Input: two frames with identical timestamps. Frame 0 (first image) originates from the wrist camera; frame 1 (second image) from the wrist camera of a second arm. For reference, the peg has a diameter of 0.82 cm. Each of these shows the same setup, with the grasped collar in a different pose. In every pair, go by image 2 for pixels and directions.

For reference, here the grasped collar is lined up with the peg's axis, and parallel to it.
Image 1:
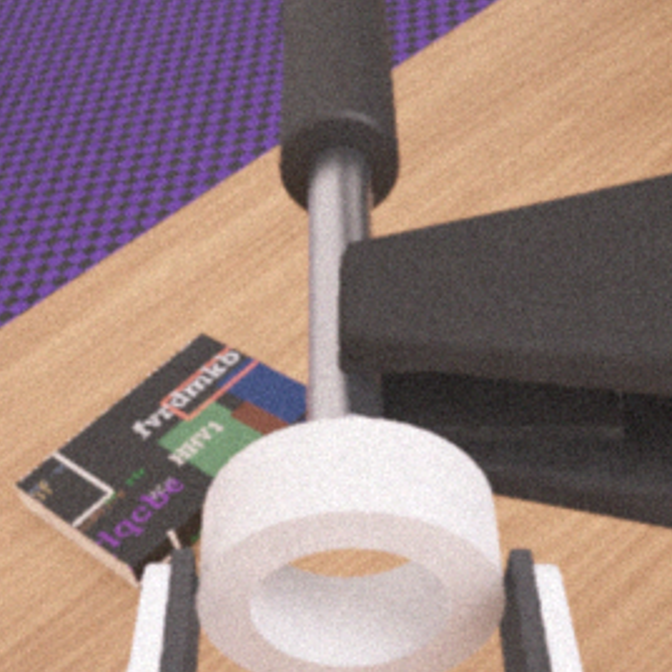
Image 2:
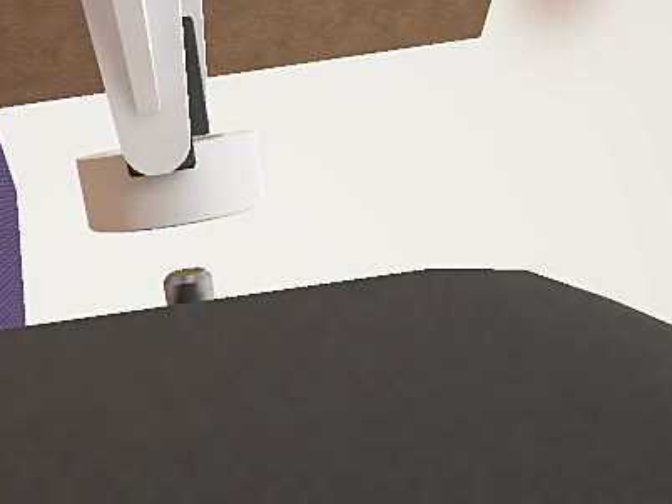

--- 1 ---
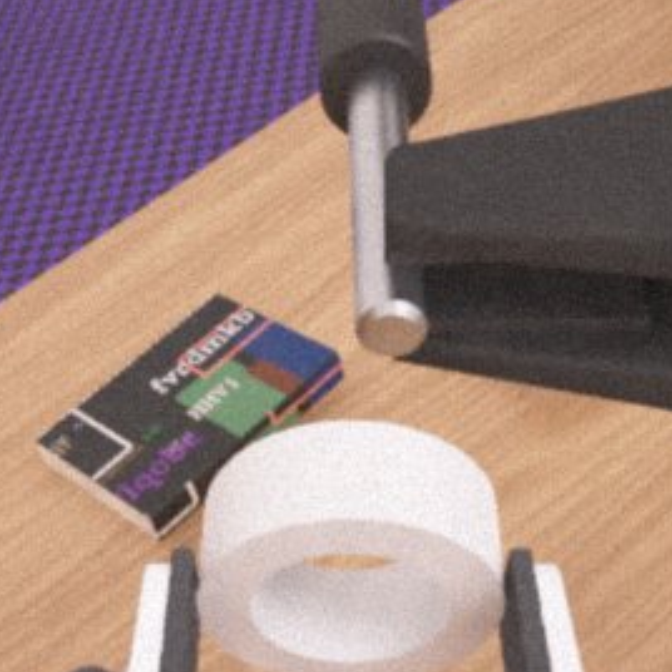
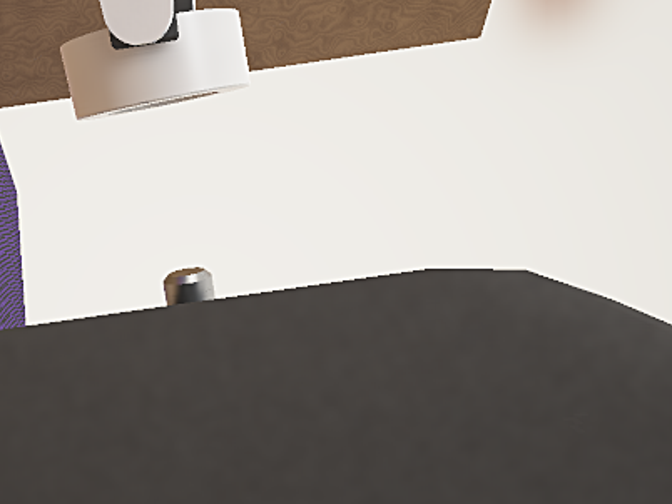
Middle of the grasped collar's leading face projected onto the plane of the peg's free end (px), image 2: (190, 265)

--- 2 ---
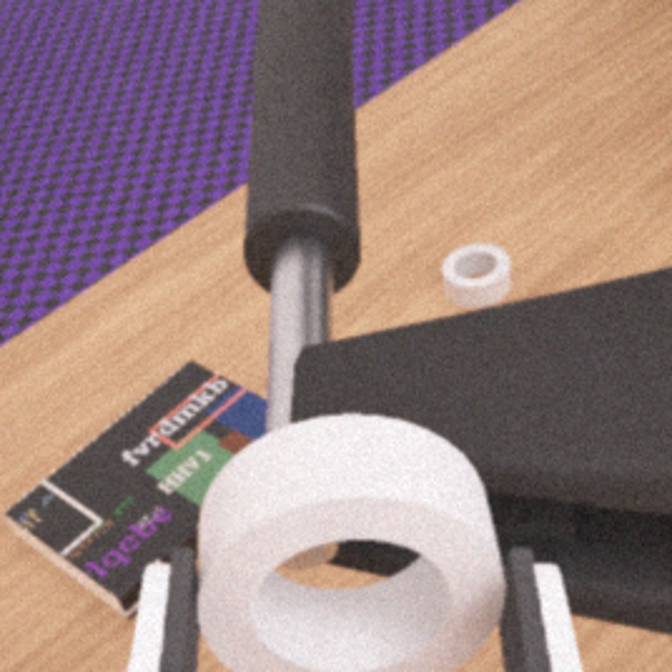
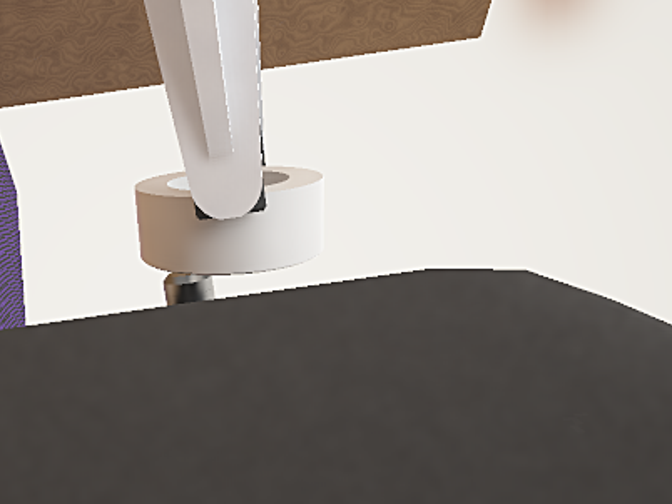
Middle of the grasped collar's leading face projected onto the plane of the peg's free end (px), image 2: (234, 271)

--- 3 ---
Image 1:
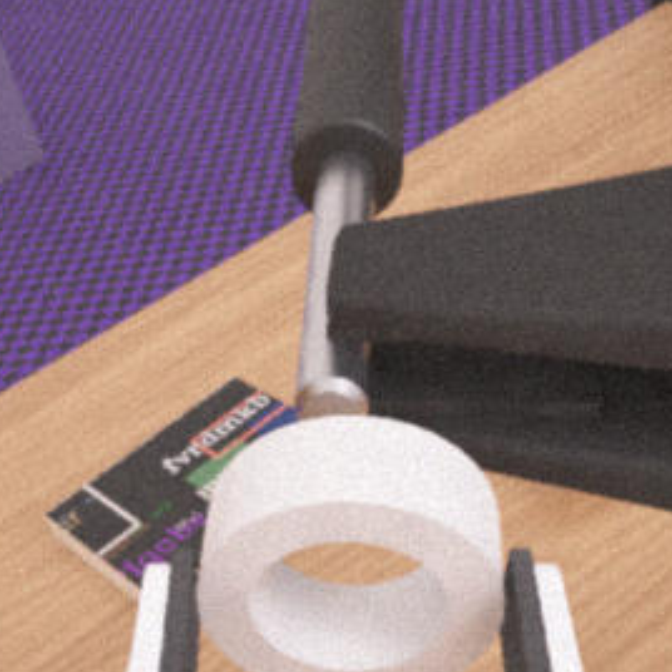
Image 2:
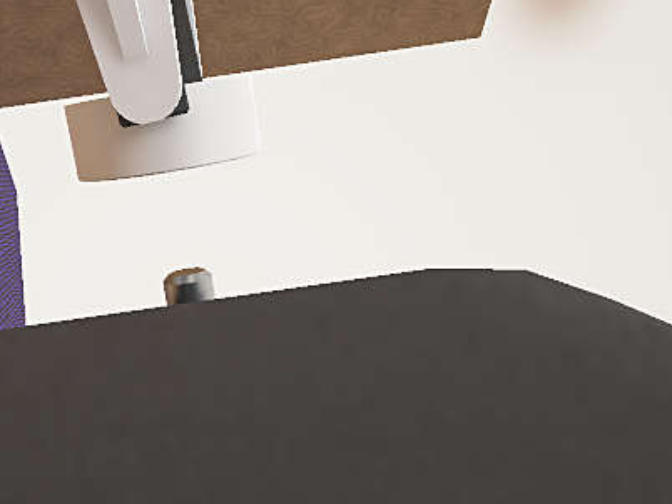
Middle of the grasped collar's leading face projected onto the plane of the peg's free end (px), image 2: (187, 275)
